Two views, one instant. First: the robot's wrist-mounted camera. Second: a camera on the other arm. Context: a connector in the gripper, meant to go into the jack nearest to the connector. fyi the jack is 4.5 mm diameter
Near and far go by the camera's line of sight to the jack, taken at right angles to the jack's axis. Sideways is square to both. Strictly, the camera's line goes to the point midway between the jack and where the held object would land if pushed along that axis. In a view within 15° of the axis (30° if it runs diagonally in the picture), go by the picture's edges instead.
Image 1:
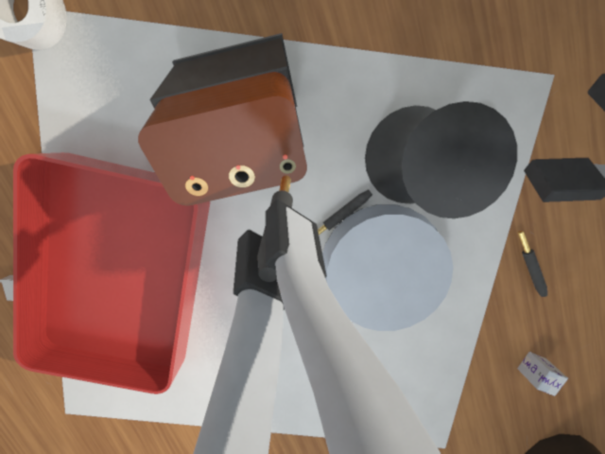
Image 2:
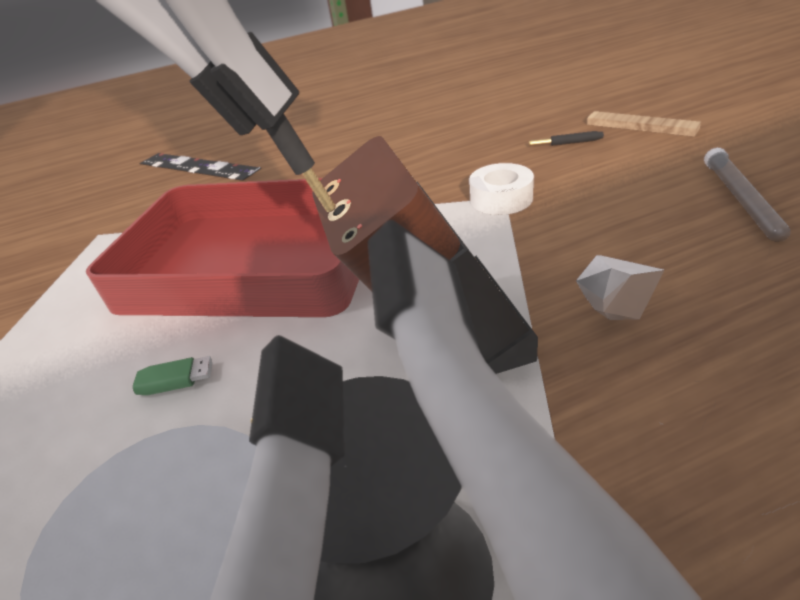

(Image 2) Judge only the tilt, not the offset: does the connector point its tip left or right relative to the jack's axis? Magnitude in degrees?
10 degrees left
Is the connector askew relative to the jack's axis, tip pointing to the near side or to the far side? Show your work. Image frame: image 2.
If it were straight, the connector would be seen about 64° from end-on
It's seen about 69° from end-on
Its rear end leans 69 - 64 = 5° to the far side, so its tip points to the near side
Answer: Near side
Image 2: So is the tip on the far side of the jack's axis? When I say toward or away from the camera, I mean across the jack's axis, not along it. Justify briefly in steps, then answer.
Image 2: tip at (331, 209), jack at (349, 235)
Image 1: tip at (286, 178), jack at (287, 166)
Let g be the gap along the axis, d the offset away from image 2's camera, and s the offset to the right in image 2
s ≈ 1.7 mm
In image 2 it looks 11.0 mm out along the axis: 0.87 g + 0.49 d = 11.0
In image 1 it looks -1.2 mm across the axis (right is positive): -0.96 d - 0.29 s = -1.2
Solving: g = 12.2 mm, d = 0.7 mm
Answer: Yes
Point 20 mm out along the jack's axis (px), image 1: (290, 192)
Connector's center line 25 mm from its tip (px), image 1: (280, 209)
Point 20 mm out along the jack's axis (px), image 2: (315, 199)
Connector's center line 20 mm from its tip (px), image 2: (301, 163)
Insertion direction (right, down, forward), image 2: [0.56, 0.56, 0.61]
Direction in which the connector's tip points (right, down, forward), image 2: [0.45, 0.71, 0.54]
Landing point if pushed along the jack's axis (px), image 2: (352, 231)
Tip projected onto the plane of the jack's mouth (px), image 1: (284, 164)
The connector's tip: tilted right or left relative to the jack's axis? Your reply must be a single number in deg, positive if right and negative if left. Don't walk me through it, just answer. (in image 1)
7
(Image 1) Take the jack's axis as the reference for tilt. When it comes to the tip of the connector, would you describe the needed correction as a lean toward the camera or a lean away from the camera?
Toward
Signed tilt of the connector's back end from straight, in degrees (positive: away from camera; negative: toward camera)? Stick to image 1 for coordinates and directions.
-8°
